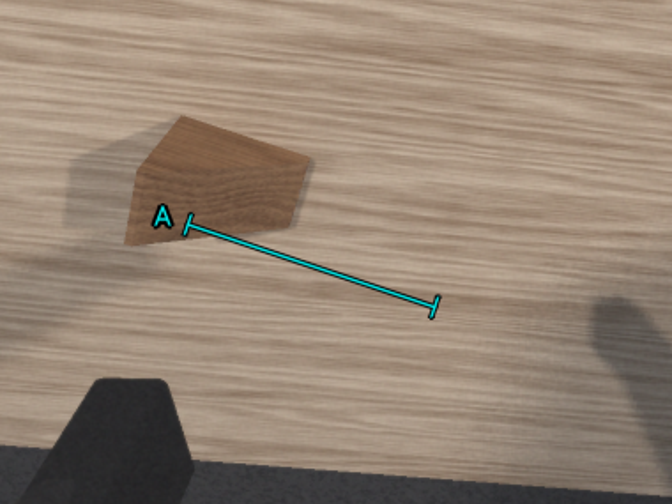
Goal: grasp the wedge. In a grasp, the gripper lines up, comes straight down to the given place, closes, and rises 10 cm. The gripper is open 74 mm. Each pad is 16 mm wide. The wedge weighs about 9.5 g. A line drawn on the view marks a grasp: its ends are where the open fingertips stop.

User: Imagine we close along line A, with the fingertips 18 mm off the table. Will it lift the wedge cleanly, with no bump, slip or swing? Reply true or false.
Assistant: false
